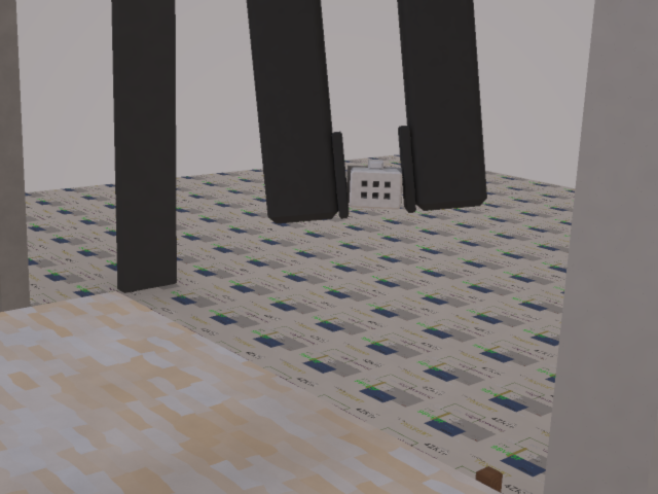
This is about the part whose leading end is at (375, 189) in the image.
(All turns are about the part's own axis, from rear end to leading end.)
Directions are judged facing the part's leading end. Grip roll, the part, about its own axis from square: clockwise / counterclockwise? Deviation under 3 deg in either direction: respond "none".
Clockwise

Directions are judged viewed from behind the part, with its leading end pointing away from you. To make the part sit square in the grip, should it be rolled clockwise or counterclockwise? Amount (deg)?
Clockwise, 8 deg

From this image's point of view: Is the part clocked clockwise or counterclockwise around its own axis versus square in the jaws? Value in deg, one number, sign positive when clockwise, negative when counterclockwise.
8

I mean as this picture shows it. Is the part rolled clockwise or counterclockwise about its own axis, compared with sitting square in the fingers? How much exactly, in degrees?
Clockwise, 8 deg
